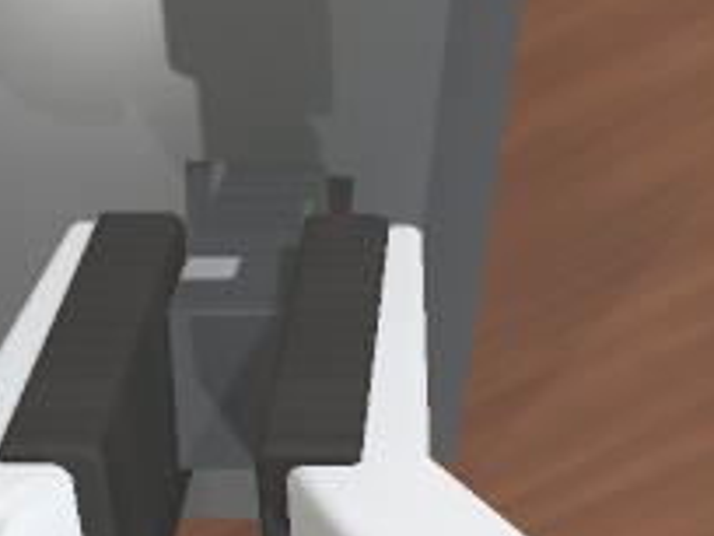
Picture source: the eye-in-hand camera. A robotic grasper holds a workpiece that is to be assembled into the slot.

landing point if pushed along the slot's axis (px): (284, 214)
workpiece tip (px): (280, 229)
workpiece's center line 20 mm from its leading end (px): (256, 311)
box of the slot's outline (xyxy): [181, 159, 354, 346]
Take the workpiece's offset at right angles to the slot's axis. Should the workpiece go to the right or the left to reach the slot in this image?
The left
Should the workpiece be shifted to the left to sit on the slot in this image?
Yes
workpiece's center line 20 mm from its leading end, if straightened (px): (254, 341)
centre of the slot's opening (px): (265, 256)
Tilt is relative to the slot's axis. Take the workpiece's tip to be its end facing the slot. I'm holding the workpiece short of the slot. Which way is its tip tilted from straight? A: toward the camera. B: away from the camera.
B
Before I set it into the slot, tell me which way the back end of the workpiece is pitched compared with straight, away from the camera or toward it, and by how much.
Toward the camera by 9.6°
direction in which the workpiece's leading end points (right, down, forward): [-0.04, -0.33, 0.94]
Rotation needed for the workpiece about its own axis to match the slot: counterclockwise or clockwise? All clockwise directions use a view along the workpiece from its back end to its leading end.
clockwise
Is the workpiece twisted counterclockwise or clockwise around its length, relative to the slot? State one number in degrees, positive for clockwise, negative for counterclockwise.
-6.5
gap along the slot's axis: 0.003 m
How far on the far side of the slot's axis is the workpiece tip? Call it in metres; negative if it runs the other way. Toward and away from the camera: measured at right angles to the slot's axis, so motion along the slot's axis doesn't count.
-0.006
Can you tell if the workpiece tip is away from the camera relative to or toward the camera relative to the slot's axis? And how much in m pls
0.006 m toward
